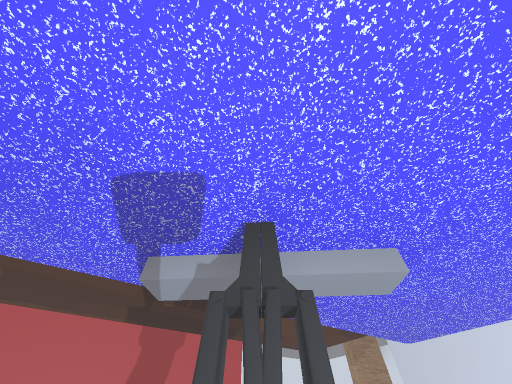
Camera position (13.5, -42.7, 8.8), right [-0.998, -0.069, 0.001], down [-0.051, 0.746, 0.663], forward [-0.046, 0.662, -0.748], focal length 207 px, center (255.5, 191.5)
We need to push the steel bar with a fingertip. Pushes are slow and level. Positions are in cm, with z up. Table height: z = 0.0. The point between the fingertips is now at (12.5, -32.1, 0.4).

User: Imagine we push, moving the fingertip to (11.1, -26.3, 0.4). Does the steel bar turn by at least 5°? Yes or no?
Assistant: No
